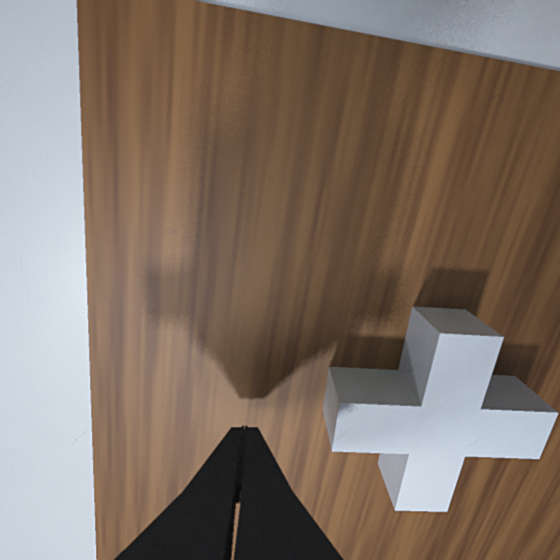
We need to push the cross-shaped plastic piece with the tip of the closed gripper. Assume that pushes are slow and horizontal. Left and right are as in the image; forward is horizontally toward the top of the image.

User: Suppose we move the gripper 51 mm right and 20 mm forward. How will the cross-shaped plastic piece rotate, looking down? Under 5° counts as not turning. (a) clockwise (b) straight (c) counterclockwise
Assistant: a
